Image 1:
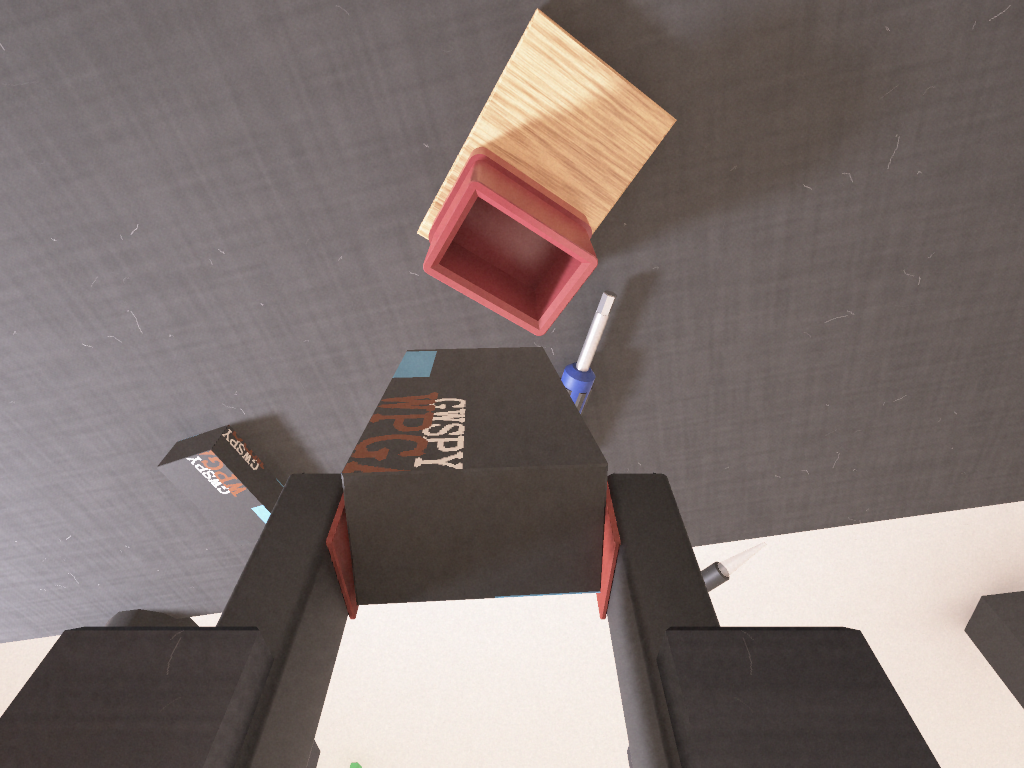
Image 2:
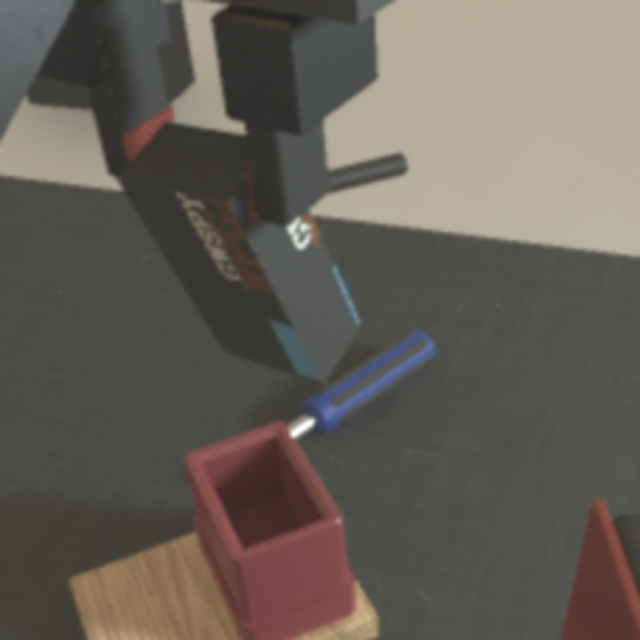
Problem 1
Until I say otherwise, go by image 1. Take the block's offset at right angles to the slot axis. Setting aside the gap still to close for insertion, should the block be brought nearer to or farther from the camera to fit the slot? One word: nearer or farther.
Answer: nearer
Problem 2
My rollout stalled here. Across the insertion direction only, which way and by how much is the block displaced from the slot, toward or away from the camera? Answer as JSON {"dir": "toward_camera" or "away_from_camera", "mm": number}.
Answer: {"dir": "away_from_camera", "mm": 14.2}
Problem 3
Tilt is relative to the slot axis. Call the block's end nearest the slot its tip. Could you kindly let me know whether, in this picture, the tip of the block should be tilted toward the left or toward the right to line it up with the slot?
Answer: The tip should be tilted toward the right.
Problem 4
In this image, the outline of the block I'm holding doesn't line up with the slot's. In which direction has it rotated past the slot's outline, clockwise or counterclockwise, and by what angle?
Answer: Counterclockwise, 32°.
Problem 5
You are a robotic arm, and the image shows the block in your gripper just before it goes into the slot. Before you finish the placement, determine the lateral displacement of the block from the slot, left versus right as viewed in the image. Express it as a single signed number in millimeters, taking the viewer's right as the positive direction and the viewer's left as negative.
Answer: -8.8 mm
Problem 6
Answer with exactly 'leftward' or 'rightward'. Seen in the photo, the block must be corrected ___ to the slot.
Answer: rightward
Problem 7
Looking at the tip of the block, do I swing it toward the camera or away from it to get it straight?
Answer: Toward
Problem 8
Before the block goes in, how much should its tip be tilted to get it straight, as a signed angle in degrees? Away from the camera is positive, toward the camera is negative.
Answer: -18°
